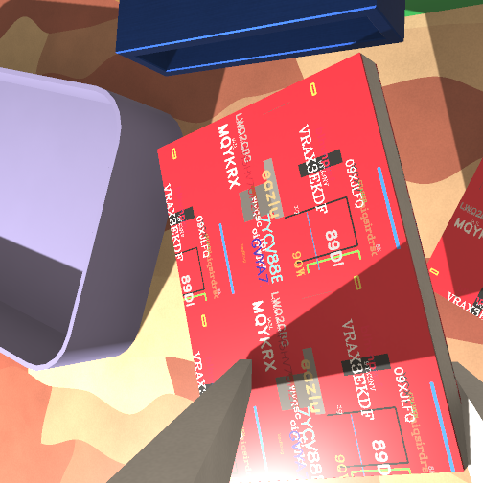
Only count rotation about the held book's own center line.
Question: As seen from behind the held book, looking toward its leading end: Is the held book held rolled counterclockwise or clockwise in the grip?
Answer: Counterclockwise
